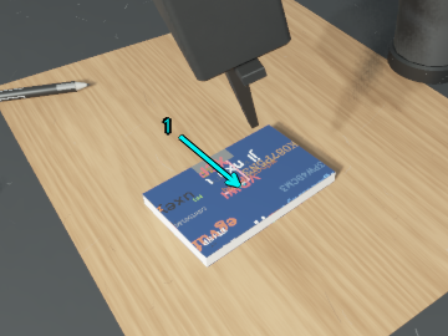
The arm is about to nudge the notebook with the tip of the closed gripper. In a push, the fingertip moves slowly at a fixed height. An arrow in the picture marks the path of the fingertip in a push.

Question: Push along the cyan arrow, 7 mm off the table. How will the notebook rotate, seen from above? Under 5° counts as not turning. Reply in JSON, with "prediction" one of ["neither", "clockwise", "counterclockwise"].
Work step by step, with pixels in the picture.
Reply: The push goes from [181, 137] to [238, 184].
In the picture, it goes mostly right.
The center of mass is at [241, 187].
The push's line passes through the center of mass.
Pushing right, through the center of mass, slides it with almost no turn.
Answer: {"prediction": "neither"}
